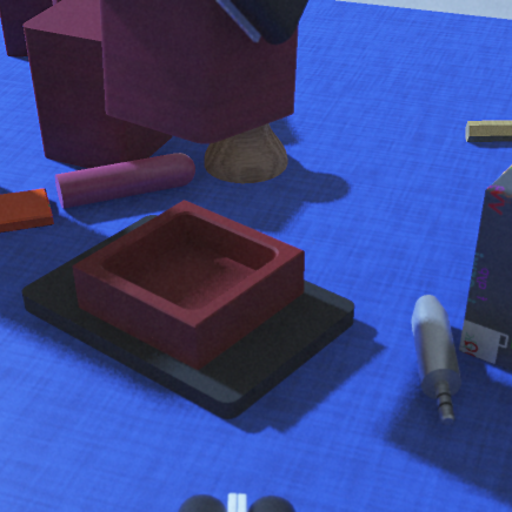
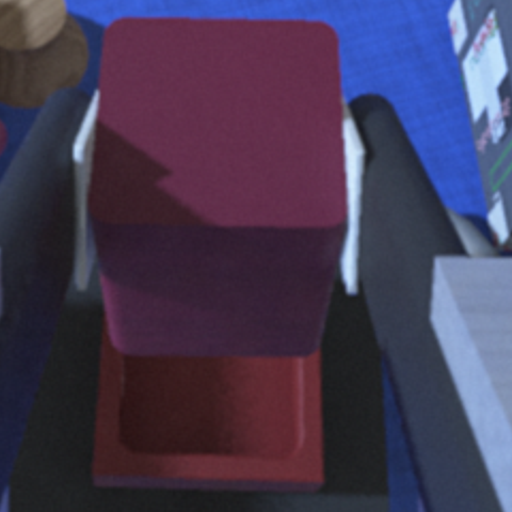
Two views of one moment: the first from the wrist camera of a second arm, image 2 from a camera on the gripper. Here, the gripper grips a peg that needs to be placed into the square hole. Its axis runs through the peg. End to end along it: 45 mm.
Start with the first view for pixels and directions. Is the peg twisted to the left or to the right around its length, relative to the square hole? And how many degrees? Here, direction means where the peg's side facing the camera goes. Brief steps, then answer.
Across its bottom, its midline runs from (149, 97) to (255, 128)
Matched to the square hole, that would run from (149, 97) to (255, 128)
So it's rolled about 0°
So: 0°
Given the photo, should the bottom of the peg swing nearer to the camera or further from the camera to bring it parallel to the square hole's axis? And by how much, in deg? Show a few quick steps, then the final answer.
If it were straight, the peg would be seen about 65° from end-on
It's seen about 73° from end-on
Its tail end leans 73 - 65 = 8° further from the camera, so its bottom points nearer to the camera
So: 8° further
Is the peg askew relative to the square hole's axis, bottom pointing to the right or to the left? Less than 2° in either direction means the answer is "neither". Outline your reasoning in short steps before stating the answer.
Bottom at (200, 112)
20 mm back along its center line: (200, 26)
If it were straight, that would be at (196, 30)
The difference has a component of 4.3 px to the right
At about 4.29 px/mm, that's 4.3 / 4.29 = 1.0 mm
Its tail end leans asin(1.0 / 20) = 3° that way, so its bottom points to the left
So: Left
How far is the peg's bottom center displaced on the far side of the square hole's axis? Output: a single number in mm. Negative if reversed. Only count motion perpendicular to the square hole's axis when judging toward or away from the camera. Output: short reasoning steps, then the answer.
The first view: bottom at (200, 112), square hole at (189, 257)
The second view: bottom at (217, 259), square hole at (211, 361)
Let g be the gap along the axis, d the offset away from the first view's camera, and s the offset to the right in the first view
s ≈ 4.9 mm
In the first view it looks 34.9 mm out along the axis: 0.84 g + 0.54 d - 0.01 s = 34.9
In the second view it looks -3.0 mm across the axis (right is positive): -0.82 d + 0.57 s = -3.0
Solving: g = 37.1 mm, d = 7.1 mm
So: 7.1
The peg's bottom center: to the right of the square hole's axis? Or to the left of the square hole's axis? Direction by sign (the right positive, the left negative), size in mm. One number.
4.9
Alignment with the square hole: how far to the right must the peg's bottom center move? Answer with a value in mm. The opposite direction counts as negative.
-4.9
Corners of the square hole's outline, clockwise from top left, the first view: (95, 263), (185, 209), (282, 251), (194, 311)
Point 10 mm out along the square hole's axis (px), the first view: (187, 224)
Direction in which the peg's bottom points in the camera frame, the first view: [-0.02, 0.81, 0.58]
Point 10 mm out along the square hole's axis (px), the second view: (214, 348)
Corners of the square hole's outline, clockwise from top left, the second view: (128, 272), (297, 278), (300, 457), (117, 451)
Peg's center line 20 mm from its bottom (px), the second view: (218, 202)
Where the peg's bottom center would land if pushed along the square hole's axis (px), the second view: (206, 318)
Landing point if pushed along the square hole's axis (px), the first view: (206, 242)
